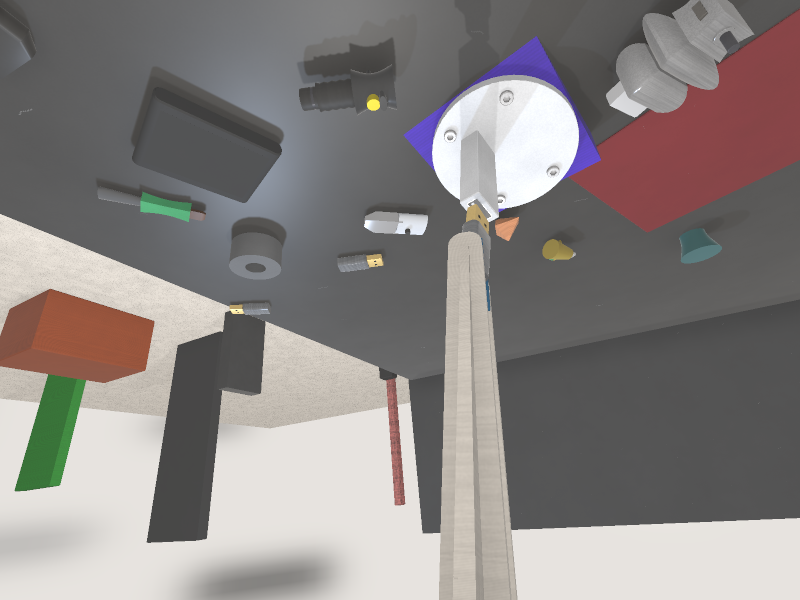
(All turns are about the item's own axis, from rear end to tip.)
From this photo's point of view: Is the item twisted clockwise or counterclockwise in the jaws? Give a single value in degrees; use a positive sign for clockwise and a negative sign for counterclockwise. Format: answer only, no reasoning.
-22

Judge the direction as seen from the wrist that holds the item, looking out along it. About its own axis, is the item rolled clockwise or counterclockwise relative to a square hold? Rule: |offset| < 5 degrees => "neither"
Counterclockwise

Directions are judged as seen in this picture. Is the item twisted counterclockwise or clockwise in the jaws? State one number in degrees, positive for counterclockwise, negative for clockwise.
22

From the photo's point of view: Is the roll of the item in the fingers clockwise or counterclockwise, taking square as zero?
Counterclockwise
